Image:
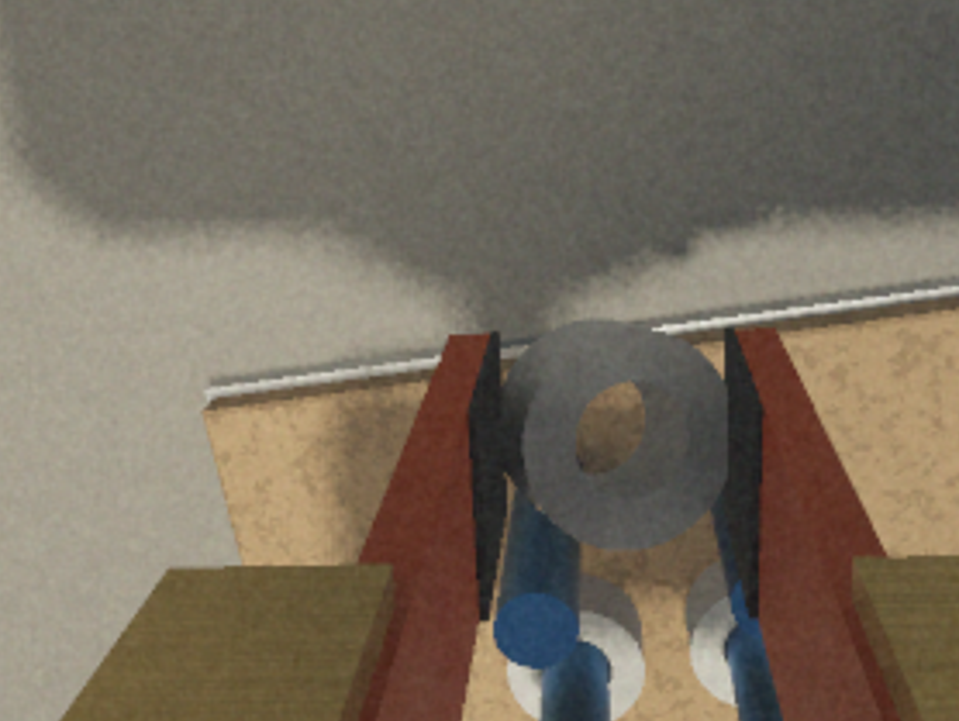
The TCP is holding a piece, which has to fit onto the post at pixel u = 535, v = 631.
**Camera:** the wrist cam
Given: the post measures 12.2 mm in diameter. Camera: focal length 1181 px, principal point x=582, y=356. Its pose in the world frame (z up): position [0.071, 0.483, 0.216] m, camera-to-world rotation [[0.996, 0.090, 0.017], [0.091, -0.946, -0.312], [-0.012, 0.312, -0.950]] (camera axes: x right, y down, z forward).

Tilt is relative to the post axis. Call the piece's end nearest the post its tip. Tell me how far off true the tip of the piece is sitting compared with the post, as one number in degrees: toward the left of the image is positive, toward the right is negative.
17°

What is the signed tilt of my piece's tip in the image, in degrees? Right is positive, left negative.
-17°

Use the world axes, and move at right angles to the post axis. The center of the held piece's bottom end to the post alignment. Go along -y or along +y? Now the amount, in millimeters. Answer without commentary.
37.1 mm -y

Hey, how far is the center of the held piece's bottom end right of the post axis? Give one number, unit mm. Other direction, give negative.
6.0

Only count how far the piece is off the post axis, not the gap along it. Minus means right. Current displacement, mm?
-6.0 mm
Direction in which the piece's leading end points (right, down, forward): [-0.29, -0.10, 0.95]

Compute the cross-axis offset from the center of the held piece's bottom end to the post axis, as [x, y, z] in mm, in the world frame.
[-4.9, -37.1, 0.0]
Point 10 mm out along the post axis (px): x=532, y=671
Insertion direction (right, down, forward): [0.01, -0.31, 0.95]

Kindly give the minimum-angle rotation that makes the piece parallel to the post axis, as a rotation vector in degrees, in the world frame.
[13, -17, 0]
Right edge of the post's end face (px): x=578, y=634

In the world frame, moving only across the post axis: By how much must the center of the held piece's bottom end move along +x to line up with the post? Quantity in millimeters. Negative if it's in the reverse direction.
-4.9

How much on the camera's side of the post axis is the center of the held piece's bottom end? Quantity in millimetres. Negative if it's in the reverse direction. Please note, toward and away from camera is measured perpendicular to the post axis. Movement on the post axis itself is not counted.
36.9

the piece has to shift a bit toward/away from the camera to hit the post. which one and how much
away, 36.9 mm
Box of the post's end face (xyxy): [492, 593, 579, 668]
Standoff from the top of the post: 11.5 mm

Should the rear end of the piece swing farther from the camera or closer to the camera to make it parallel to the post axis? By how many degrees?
13° farther

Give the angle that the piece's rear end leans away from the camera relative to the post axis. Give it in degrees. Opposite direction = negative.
-13
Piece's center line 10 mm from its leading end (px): x=621, y=434
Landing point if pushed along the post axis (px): x=594, y=388
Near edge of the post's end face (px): x=538, y=593
